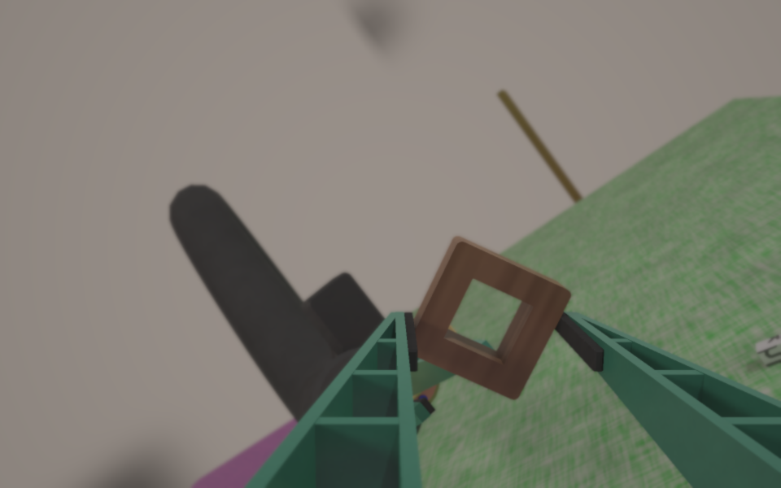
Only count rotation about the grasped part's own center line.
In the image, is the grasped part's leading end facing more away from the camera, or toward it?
Away

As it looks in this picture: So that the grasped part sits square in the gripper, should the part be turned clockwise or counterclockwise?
Counterclockwise
